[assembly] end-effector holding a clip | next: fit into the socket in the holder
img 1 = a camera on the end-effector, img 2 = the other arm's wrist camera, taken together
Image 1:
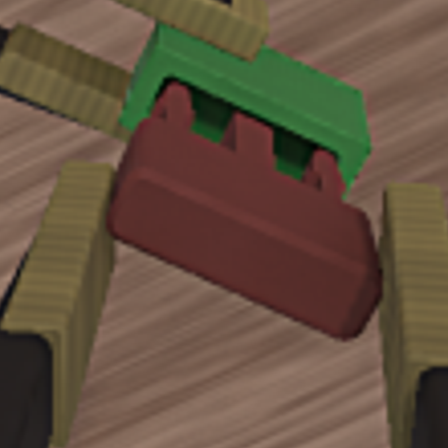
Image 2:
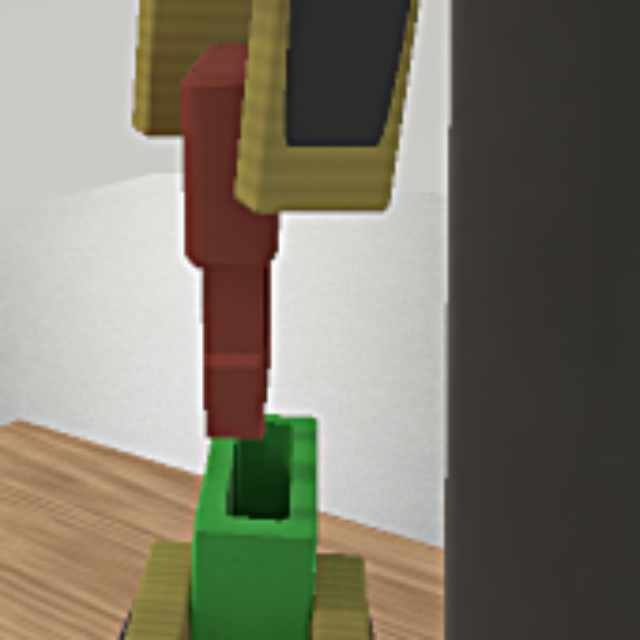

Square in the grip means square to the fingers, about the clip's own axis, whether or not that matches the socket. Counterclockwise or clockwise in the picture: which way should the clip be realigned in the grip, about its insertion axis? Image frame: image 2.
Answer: counterclockwise

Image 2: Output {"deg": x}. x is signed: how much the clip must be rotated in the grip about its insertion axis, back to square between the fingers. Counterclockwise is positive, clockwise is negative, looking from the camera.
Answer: {"deg": 23}

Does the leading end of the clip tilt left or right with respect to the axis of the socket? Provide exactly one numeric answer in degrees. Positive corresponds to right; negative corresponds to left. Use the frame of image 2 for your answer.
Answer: 3

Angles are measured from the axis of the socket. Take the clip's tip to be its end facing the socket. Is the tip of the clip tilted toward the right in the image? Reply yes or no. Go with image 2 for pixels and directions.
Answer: yes

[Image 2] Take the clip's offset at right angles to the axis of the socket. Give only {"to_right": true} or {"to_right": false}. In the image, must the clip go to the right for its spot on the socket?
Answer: {"to_right": true}

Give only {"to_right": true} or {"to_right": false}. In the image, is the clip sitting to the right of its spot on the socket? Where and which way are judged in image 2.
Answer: {"to_right": false}

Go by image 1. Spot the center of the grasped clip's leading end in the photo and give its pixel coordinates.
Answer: (242, 139)

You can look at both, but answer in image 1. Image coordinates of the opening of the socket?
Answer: (244, 135)

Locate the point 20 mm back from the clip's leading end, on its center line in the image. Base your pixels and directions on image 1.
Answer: (244, 191)

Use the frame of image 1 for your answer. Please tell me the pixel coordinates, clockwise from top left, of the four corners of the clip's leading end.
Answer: (171, 81), (335, 156), (313, 195), (151, 122)

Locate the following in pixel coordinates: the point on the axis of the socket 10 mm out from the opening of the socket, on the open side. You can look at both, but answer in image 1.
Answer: (243, 161)

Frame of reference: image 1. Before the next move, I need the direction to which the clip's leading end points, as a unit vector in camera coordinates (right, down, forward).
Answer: [0.09, -0.29, 0.95]

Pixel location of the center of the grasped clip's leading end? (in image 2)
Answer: (240, 397)

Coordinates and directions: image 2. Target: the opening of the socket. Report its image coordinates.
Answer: (261, 466)

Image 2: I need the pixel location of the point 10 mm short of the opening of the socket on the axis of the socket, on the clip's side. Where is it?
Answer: (265, 393)

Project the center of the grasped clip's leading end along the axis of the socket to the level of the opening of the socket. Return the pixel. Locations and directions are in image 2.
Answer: (236, 469)

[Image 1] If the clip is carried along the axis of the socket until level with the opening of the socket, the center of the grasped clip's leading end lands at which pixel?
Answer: (244, 114)
